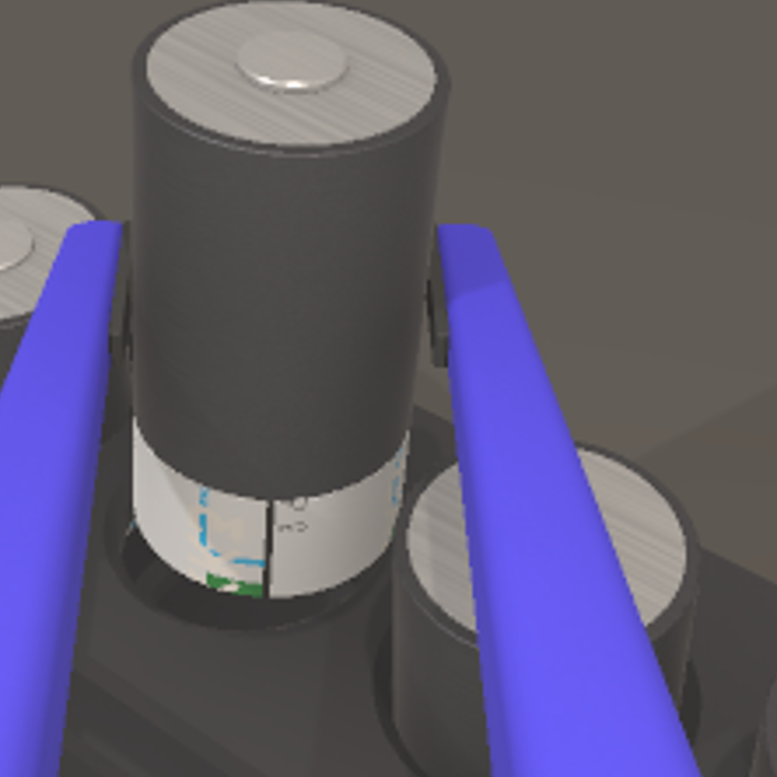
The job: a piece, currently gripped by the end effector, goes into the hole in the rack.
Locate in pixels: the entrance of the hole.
(248, 517)

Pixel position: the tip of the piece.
(267, 498)

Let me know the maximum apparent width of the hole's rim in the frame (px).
260

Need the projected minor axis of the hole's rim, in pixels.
191

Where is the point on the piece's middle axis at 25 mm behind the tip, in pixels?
(276, 341)

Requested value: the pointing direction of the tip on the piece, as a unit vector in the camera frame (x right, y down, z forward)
[-0.06, 0.82, 0.57]

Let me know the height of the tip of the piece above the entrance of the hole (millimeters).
10

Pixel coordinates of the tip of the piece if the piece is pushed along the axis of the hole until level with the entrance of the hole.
(271, 552)

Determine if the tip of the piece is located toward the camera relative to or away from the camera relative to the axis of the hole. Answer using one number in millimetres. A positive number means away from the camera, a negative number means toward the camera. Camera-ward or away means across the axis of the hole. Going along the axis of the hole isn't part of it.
-6

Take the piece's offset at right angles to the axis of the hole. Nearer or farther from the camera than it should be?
nearer

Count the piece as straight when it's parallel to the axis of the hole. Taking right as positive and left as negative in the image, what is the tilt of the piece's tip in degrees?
-5°

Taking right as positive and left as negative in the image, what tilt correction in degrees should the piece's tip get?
5°

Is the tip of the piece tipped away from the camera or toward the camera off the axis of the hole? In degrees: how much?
1° toward

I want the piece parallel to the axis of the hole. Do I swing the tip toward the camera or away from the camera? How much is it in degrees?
1° away

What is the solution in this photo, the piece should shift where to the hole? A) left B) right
A

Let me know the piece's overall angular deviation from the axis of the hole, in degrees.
6

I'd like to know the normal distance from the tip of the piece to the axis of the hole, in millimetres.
7
